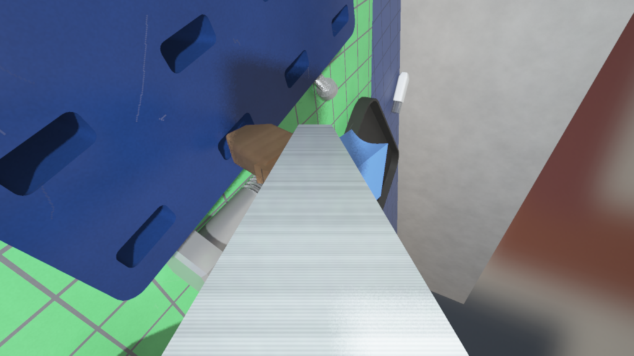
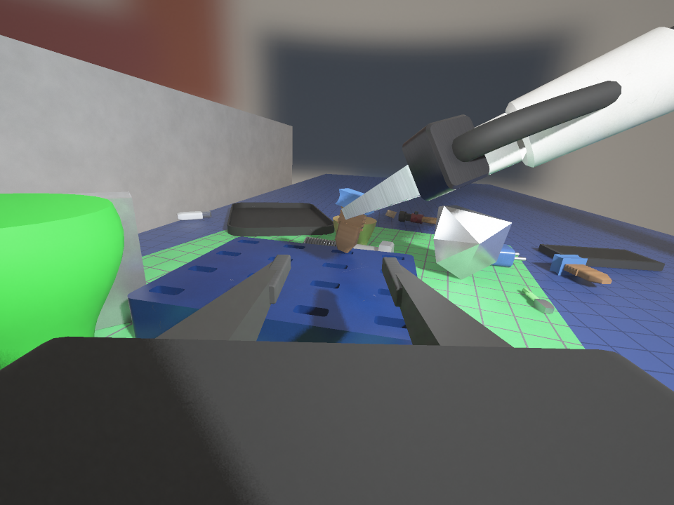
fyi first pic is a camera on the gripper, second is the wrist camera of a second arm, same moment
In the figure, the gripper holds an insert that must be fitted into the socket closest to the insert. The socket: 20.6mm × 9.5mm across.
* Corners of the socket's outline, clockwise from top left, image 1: (248, 110), (256, 128), (226, 162), (215, 145)
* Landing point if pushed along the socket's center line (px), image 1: (234, 133)
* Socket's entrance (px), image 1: (237, 136)
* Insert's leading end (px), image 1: (238, 135)

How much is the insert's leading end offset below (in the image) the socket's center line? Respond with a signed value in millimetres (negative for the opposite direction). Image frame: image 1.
-0.5

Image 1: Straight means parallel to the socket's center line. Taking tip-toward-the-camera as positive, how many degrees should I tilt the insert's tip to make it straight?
8 degrees

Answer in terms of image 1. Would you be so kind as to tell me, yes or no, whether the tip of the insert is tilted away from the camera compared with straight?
Yes

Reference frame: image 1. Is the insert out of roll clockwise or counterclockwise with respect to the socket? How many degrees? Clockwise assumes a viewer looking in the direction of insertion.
14 deg clockwise

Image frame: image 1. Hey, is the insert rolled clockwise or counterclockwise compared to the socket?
Clockwise
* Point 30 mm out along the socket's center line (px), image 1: (302, 153)
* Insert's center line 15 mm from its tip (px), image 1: (264, 148)
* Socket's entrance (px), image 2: (342, 251)
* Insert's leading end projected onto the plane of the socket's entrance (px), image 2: (342, 252)
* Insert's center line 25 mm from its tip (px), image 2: (350, 225)

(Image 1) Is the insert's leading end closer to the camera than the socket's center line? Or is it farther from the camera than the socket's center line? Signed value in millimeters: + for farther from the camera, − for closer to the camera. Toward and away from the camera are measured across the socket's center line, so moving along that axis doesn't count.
-1.9
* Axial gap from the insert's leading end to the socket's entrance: 1.9 mm
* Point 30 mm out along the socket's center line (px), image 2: (344, 220)
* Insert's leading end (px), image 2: (343, 250)

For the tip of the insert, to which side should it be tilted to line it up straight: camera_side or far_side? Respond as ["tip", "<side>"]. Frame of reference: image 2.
["tip", "camera_side"]

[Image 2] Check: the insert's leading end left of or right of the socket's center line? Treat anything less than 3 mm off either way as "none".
none

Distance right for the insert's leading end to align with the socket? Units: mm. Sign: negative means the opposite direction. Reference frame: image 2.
-0.5
